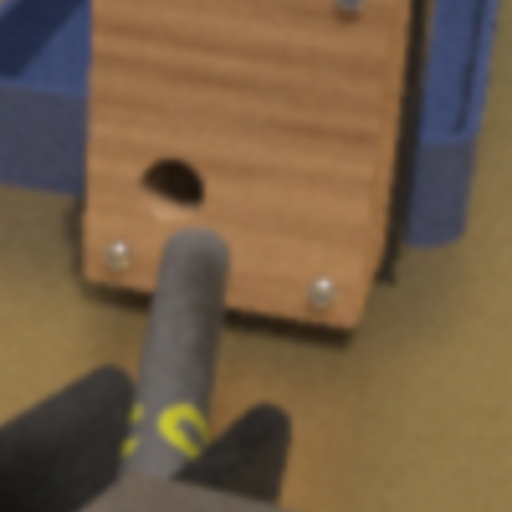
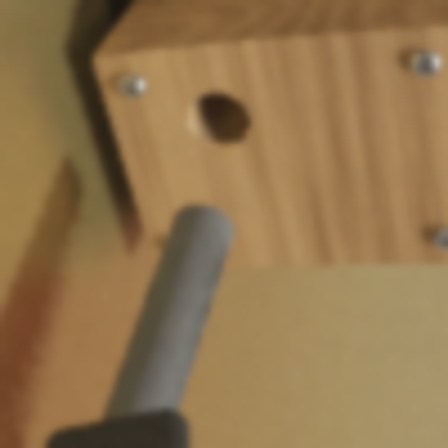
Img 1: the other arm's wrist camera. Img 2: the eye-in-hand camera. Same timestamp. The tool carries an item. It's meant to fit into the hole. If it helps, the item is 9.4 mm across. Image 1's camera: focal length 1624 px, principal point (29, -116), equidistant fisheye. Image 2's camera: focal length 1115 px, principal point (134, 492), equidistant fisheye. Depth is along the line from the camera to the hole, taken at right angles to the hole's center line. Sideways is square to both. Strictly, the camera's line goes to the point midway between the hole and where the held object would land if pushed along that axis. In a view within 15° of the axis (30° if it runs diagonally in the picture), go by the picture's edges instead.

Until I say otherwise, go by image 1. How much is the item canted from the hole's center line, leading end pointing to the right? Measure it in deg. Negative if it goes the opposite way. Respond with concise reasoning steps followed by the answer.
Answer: Leading end at (196, 256)
30 mm back along its center line: (174, 385)
If it were straight, that would be at (129, 369)
The difference has a component of 46.6 px to the right
At about 8.25 px/mm, that's 46.6 / 8.25 = 5.6 mm
Its rear end leans asin(5.6 / 30) = 11° that way, so its leading end points to the left
Final answer: -11
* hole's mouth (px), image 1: (172, 189)
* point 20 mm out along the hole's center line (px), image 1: (131, 251)
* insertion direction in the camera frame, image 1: [0.36, -0.26, 0.90]
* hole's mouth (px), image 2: (218, 119)
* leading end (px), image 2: (203, 226)
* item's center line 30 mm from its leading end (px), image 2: (151, 381)
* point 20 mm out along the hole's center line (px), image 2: (187, 184)
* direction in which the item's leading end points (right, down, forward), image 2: [0.27, -0.84, 0.47]
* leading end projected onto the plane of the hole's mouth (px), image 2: (230, 165)
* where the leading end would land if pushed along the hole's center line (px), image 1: (229, 198)
